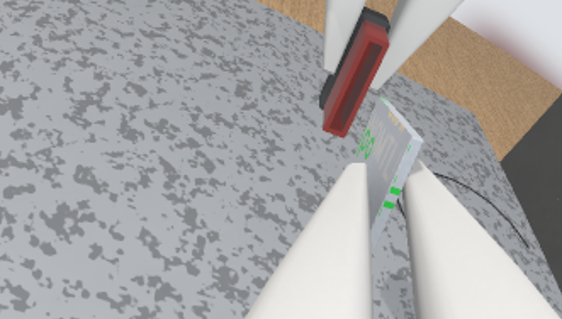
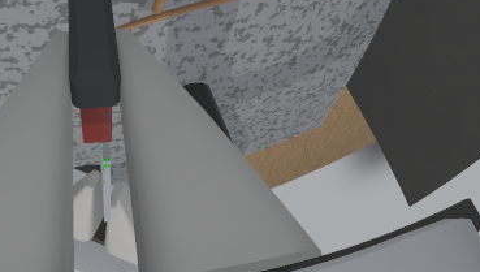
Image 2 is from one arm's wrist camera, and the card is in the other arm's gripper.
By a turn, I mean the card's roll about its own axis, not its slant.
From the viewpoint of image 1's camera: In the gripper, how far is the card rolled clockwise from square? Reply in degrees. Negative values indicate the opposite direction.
+27
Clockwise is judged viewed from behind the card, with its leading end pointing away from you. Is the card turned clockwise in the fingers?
Yes
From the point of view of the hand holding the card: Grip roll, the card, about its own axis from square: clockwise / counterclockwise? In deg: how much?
27° clockwise
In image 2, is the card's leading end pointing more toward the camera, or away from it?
Toward
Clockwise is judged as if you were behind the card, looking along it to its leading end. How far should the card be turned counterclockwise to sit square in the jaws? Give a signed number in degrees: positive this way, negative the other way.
+27
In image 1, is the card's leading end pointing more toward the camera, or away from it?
Away
